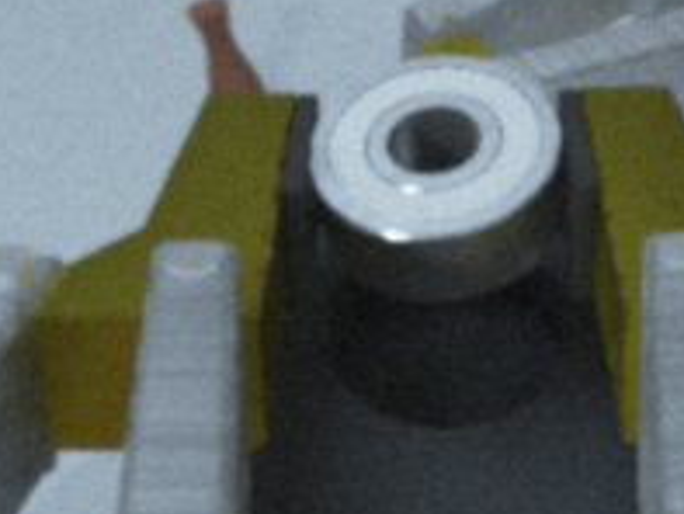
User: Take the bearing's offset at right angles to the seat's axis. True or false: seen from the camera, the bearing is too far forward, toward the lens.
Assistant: False
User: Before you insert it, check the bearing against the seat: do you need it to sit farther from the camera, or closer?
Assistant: Closer
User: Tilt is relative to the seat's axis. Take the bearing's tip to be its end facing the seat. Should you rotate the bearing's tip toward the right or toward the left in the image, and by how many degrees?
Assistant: Toward the left, 6°
